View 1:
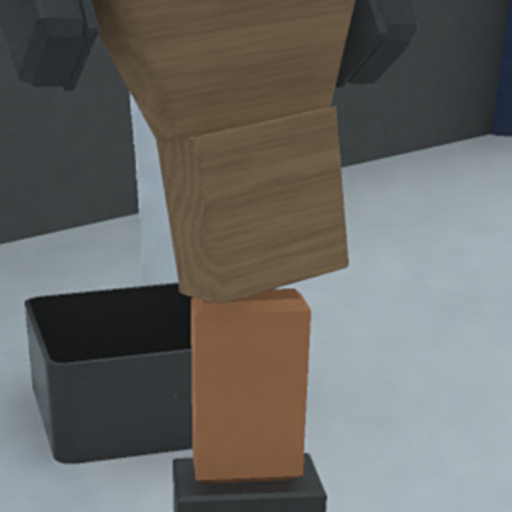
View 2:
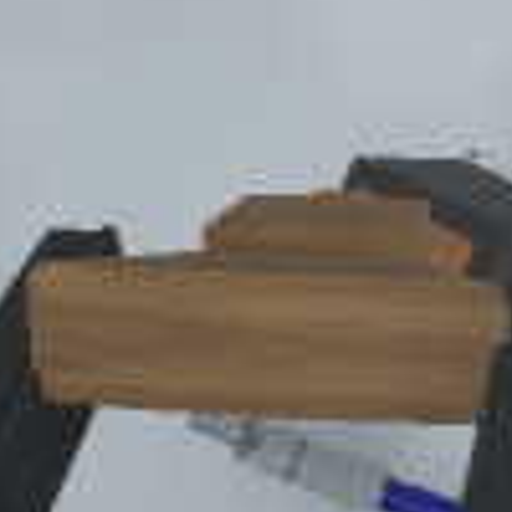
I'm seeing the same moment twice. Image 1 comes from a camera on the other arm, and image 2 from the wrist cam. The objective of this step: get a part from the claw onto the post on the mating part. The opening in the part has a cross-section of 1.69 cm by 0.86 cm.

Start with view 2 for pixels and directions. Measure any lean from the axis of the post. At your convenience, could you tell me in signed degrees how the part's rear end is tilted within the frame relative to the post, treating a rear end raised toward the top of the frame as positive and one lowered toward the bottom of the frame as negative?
-7°

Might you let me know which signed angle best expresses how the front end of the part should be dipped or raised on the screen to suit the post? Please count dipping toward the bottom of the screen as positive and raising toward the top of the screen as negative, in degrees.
+7°

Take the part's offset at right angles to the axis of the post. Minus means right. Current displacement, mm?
2.2 mm

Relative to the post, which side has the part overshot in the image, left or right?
Left

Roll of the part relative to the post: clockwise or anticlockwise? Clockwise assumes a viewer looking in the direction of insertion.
anticlockwise

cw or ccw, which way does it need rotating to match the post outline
cw

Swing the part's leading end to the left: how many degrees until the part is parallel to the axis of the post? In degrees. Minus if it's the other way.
-5

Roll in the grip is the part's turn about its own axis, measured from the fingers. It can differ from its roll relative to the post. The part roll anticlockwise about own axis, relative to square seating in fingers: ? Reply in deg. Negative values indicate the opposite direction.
-1
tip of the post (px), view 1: [249, 295]
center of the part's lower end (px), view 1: [263, 280]
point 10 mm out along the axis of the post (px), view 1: [251, 224]
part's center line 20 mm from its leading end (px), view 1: [245, 133]
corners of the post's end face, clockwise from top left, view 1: [200, 292], [294, 288], [300, 298], [203, 303]
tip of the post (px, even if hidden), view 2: [360, 253]
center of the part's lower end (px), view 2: [337, 253]
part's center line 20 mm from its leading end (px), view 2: [309, 288]
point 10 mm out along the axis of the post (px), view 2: [339, 258]
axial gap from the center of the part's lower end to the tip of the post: 1.8 mm
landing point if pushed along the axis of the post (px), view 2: [341, 252]
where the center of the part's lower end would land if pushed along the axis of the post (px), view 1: [263, 293]

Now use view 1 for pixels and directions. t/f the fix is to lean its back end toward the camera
true
